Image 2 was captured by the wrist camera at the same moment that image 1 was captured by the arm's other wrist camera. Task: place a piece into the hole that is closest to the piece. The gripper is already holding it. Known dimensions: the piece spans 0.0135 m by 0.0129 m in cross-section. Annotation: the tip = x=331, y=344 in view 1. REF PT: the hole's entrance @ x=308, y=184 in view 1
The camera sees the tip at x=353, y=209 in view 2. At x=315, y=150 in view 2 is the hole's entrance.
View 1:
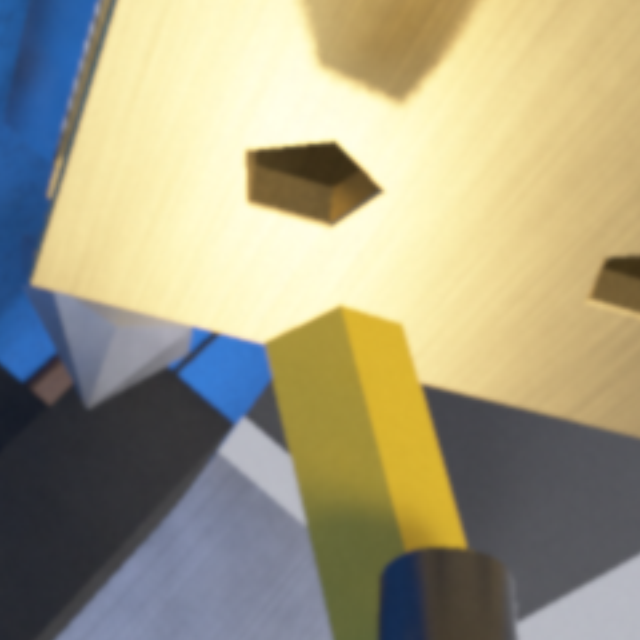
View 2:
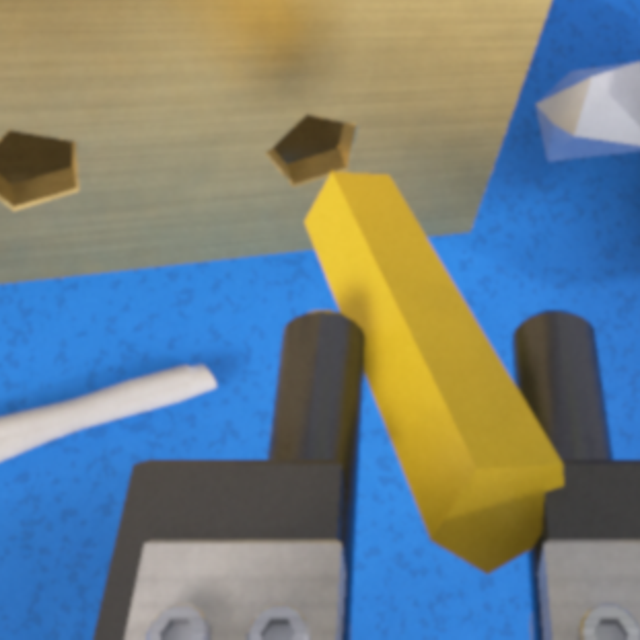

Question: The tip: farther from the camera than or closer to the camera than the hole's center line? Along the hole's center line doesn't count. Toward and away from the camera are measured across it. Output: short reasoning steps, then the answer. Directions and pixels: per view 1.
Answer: View 1: tip at x=331, y=344, hole at x=308, y=184
View 2: tip at x=353, y=209, hole at x=315, y=150
Let g be the gap along the axis, d the offset away from view 1's camera, and s the offset to the right in view 1
s ≈ 3.8 mm
In view 1 it looks 14.7 mm out along the axis: 0.8 g + 0.59 d - 0.01 s = 14.7
In view 2 it looks 1.9 mm across the axis (right is positive): 0.99 d + 0.15 s = 1.9
Solving: g = 17.4 mm, d = 1.3 mm
=> Farther
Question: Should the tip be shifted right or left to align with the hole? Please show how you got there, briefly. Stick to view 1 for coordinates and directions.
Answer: Tip at x=331, y=344, hole at x=308, y=184
Gap along the axis ≈ 17.4 mm
Pushed straight in, it lands at x=345, y=196
Its miss has a component of 37.5 px right
Scale that way ≈ 9.88 px/mm
Offset = 37.5 / 9.88 = 3.8 mm
=> Left
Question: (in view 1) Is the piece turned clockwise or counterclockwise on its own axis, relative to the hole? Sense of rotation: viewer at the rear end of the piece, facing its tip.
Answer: Counterclockwise
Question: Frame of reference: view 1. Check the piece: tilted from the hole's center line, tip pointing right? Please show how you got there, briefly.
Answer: Tip at x=331, y=344
20 mm back along its center line: x=380, y=534
If it were straight, that would be at x=313, y=538
The difference has a component of 66.0 px right
At about 11.19 px/mm, that's 66.0 / 11.19 = 5.9 mm
Its rear end leans asin(5.9 / 20) = 17° that way, so its tip points left
=> No
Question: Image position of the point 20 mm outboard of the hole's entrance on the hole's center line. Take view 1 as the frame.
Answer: x=290, y=357
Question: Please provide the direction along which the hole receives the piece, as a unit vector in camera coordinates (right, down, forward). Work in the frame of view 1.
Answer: [0.06, -0.90, 0.44]
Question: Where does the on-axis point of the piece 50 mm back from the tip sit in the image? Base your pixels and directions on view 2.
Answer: x=473, y=452
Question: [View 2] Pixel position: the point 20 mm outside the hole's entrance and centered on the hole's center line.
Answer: x=352, y=242
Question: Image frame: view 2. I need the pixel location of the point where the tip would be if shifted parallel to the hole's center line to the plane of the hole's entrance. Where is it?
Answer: x=320, y=130
